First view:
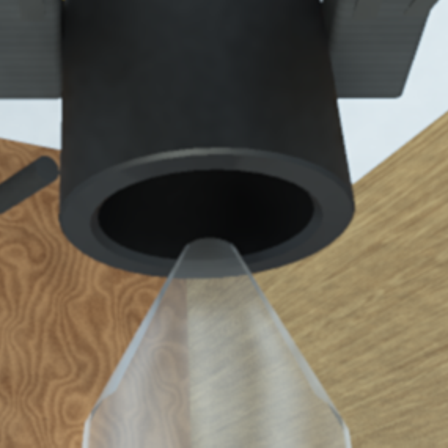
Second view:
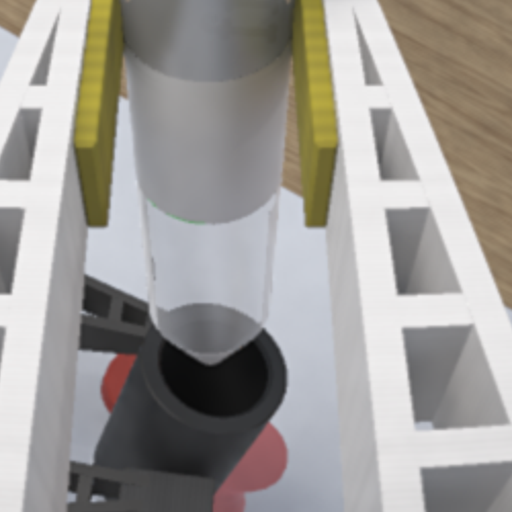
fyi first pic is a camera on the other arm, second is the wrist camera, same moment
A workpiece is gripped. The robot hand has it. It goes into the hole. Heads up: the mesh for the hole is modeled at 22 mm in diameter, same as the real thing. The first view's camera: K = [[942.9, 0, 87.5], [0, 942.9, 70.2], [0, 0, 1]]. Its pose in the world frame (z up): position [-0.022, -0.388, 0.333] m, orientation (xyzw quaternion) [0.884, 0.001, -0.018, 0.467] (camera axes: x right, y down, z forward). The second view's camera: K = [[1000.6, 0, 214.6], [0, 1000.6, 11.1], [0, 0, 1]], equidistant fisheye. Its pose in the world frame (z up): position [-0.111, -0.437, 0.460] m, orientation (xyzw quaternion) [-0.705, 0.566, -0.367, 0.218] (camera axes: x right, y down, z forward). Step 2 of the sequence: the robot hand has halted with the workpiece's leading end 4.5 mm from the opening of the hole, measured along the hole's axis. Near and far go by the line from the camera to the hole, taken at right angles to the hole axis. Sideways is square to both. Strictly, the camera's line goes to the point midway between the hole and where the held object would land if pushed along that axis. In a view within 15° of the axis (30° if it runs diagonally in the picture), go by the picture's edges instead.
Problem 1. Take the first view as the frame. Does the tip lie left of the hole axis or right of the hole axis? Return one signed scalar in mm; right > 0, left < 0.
0.2
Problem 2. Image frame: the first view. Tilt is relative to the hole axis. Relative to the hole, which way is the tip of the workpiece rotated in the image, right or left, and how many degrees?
Right, 2.1 degrees
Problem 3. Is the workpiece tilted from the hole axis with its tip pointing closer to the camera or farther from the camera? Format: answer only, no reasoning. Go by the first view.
Farther
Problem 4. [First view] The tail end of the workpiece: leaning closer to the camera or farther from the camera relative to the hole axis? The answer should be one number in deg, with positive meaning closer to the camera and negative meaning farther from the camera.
15.8
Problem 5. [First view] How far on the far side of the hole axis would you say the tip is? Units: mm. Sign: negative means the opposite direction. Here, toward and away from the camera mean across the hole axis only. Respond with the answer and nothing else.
-2.4
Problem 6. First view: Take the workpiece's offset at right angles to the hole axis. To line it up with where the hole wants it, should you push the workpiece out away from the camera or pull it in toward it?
Push out
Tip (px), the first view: [210, 256]
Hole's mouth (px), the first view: [205, 224]
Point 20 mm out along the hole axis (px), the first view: [219, 428]
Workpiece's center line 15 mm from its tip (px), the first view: [213, 396]
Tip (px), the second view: [210, 351]
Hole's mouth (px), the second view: [215, 365]
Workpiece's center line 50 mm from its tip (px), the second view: [208, 195]
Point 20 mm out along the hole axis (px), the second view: [246, 312]
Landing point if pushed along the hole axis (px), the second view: [203, 363]
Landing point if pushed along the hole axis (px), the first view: [206, 213]
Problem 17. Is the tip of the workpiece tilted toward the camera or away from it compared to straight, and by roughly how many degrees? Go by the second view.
Away from the camera, 9.2°
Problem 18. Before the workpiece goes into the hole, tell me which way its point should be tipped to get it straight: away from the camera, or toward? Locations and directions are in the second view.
Toward
